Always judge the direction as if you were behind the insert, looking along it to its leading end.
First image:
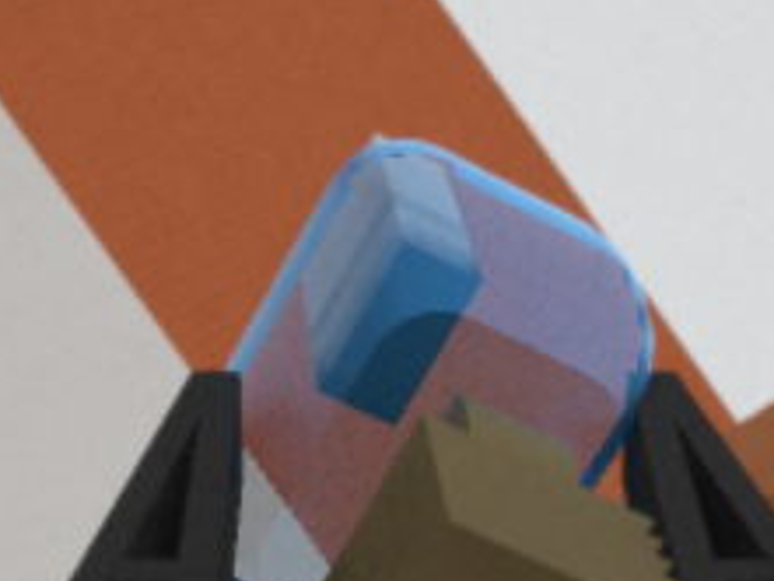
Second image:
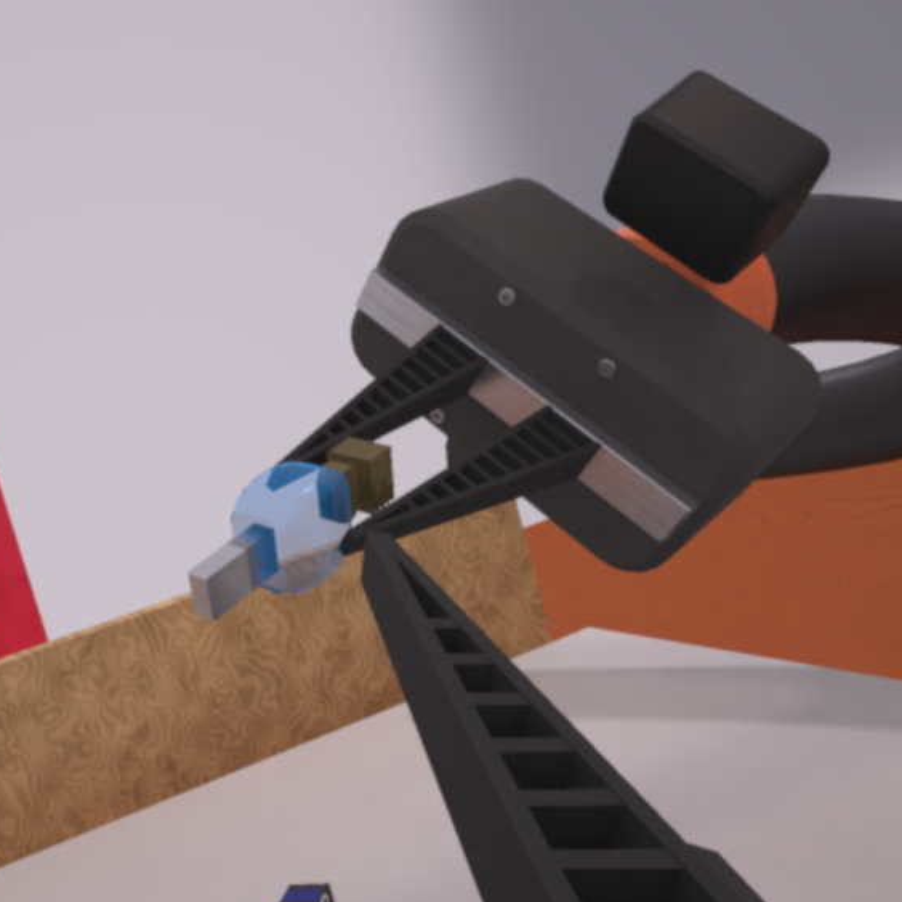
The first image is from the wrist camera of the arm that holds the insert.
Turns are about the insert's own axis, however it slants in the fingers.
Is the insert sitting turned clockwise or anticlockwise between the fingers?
Clockwise
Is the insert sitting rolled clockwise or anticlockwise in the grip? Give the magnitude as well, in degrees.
Clockwise, 29°
